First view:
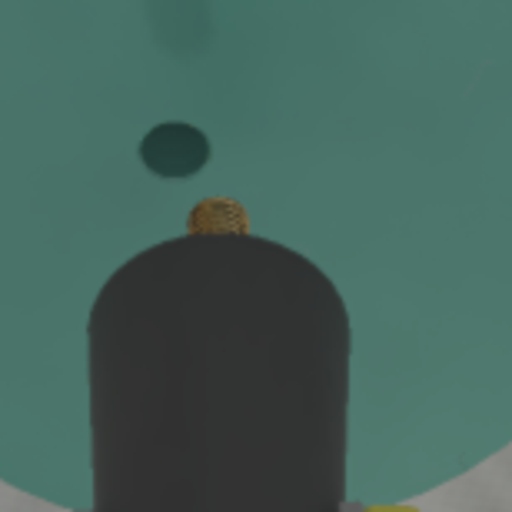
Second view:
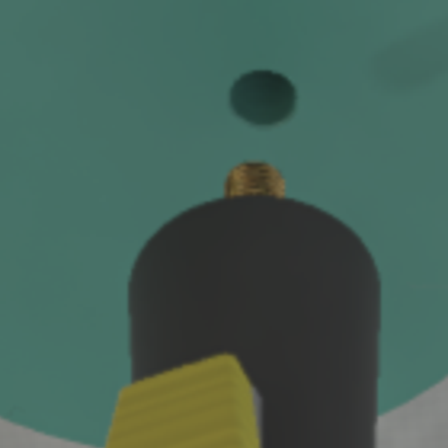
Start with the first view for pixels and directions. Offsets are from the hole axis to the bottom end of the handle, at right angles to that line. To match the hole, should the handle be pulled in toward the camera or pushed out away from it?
Pulled in

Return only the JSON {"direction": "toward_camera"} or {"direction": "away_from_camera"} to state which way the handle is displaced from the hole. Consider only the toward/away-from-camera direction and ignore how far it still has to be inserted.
{"direction": "away_from_camera"}

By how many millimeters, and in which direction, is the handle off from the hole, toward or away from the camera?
2.2 mm away from the camera

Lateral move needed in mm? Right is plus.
-4.2 mm

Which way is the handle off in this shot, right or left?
It's off to the right.

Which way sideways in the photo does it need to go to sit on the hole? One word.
left

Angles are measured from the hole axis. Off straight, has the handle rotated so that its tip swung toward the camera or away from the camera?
Away from the camera

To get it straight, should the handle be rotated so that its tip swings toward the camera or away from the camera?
Toward the camera

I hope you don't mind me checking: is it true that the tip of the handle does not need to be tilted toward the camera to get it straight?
No
